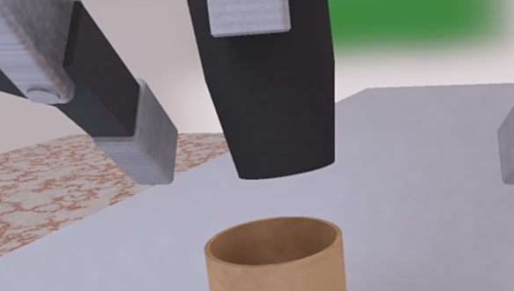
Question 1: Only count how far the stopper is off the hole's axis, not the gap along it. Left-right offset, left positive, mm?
-5 mm
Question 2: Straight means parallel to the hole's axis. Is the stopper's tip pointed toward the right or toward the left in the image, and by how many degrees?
Toward the right, 4°
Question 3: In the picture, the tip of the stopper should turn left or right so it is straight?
left
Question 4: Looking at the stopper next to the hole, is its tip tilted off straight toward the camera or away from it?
Its tip is tilted off toward the camera.
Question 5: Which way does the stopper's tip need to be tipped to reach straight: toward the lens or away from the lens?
Away from the lens, by 5°.
